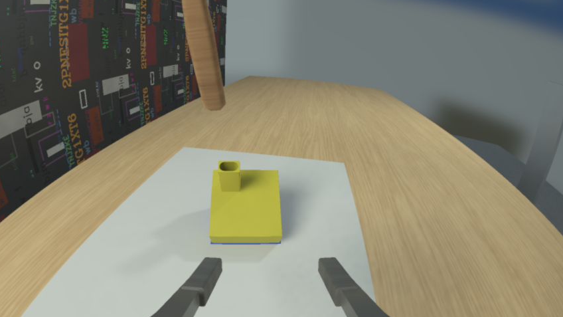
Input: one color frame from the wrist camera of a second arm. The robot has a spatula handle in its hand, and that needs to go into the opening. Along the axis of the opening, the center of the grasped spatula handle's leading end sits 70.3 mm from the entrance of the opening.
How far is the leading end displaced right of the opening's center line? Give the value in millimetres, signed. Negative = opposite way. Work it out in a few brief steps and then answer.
Leading end at x=215, y=108, opening at x=228, y=166
Gap along the axis ≈ 70.3 mm
Pushed straight in, it lands at x=222, y=164
Its miss has a component of 6.3 px left
Scale that way ≈ 1.13 px/mm
Offset = 6.3 / 1.13 = 5.6 mm
Answer: -5.6
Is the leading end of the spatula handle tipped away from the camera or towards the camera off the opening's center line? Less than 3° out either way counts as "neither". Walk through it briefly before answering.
If it were straight, the spatula handle would be seen about 45° from end-on
It's seen about 50° from end-on
Its back end leans 50 - 45 = 5° away from the camera, so its leading end points towards the camera
Answer: Towards
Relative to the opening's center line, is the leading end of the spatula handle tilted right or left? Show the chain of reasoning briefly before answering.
Leading end at x=215, y=108
50 mm back along its center line: x=201, y=41
If it were straight, that would be at x=209, y=44
The difference has a component of 8.2 px left
At about 1.86 px/mm, that's 8.2 / 1.86 = 4.4 mm
Its back end leans asin(4.4 / 50) = 5° that way, so its leading end points right
Answer: Right
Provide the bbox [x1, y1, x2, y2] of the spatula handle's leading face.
[209, 105, 222, 110]
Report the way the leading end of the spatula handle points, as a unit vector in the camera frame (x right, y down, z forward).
[0.02, 0.55, 0.83]
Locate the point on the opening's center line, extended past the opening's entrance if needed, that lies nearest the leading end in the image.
x=224, y=110
